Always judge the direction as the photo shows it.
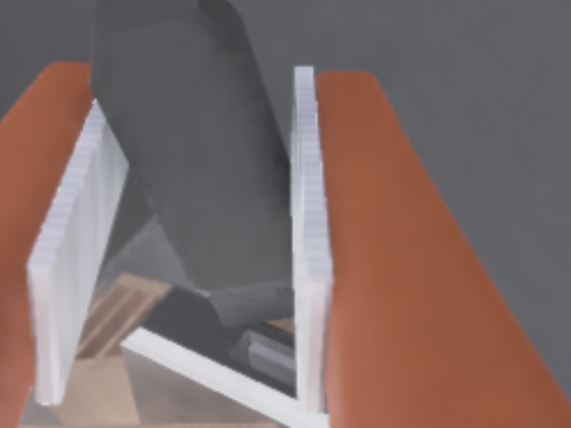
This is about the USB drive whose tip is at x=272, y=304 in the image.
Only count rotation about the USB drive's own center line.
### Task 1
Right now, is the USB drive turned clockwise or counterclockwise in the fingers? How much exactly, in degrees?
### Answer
3 deg counterclockwise
